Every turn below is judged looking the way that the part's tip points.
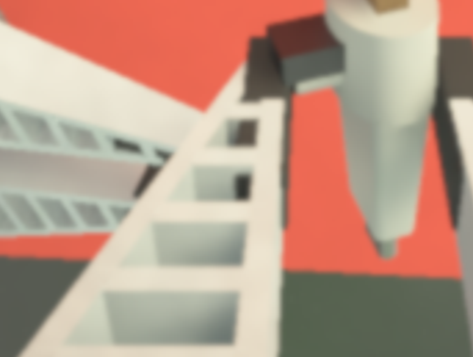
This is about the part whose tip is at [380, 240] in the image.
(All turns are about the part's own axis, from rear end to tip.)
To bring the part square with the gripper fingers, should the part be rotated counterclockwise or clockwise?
Clockwise
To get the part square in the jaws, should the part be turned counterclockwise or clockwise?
Clockwise
